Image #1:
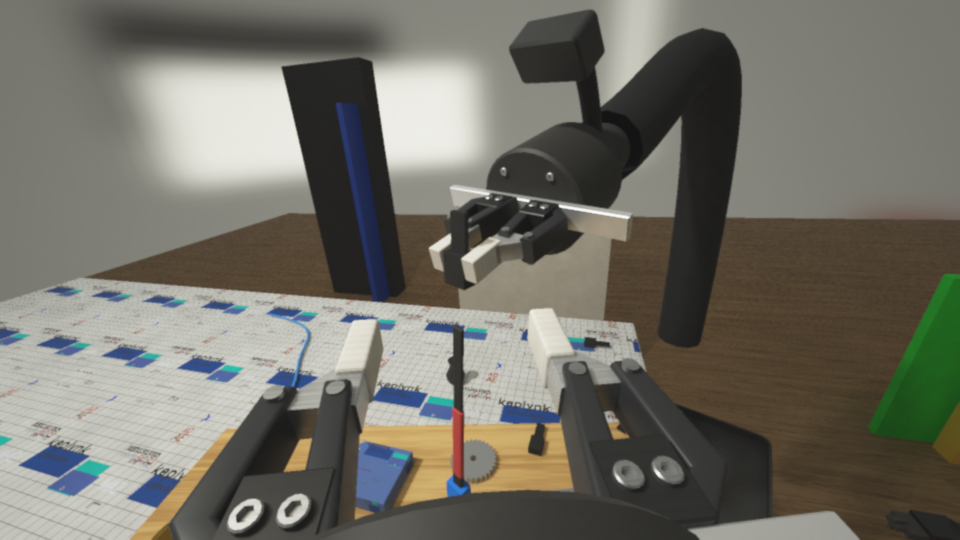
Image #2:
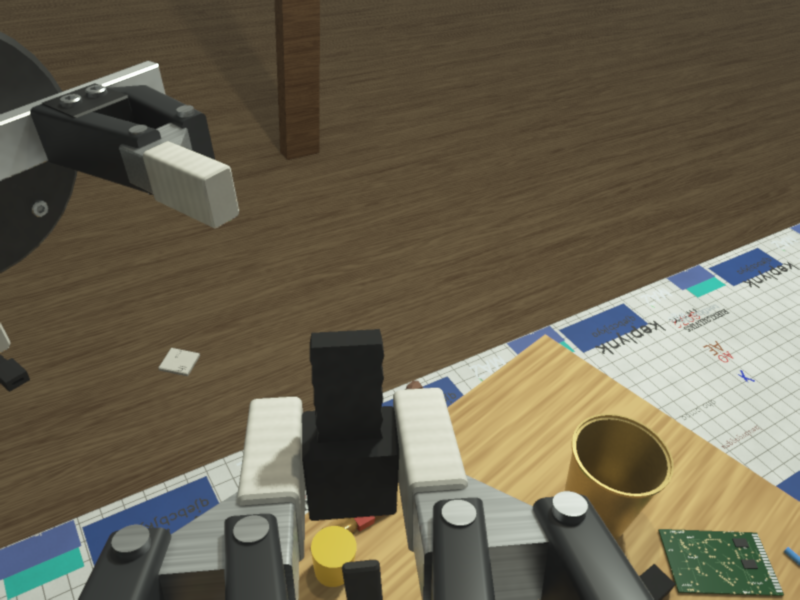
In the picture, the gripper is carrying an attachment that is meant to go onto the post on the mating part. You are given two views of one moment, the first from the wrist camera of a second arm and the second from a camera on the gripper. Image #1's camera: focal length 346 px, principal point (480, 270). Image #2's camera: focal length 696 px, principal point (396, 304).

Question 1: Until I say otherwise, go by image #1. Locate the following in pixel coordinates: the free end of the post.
(458, 327)
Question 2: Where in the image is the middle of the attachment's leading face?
(460, 283)
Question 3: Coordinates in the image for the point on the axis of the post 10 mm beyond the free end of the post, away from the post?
(458, 313)
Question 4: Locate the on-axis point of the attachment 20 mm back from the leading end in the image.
(459, 249)
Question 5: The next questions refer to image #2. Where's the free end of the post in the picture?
(360, 564)
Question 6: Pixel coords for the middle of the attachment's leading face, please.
(351, 494)
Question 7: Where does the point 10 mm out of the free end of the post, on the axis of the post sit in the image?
(357, 540)
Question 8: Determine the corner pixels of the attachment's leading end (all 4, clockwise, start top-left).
(308, 473), (391, 467), (397, 515), (309, 522)
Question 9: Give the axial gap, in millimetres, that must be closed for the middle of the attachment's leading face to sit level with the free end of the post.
29 mm
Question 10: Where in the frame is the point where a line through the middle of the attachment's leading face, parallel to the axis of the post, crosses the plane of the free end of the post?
(361, 571)
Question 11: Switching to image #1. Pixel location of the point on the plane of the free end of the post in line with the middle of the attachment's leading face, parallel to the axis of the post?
(460, 326)
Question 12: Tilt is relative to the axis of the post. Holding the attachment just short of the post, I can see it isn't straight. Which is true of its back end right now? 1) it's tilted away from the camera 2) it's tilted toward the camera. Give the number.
1
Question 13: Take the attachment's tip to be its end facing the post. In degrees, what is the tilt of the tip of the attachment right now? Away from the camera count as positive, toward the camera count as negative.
-3.3°
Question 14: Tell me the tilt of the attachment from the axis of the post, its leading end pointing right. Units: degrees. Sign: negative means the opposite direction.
+0.7
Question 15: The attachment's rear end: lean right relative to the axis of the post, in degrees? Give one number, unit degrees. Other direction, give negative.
-0.7
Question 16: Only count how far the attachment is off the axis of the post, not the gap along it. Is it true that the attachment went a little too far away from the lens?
Yes
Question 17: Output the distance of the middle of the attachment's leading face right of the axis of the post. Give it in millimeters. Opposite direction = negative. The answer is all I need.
+1
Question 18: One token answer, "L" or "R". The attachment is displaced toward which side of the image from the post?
R
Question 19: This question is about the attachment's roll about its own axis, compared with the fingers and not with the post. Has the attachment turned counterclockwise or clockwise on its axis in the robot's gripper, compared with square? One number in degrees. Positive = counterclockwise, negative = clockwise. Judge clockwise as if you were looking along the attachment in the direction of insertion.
0.0
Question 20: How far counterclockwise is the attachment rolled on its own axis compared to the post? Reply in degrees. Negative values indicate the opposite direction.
0.0
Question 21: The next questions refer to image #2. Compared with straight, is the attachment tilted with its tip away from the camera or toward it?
It's tilted with its tip away from the camera.
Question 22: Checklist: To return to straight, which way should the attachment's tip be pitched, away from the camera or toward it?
The tip should be pitched 2.1° toward the camera.
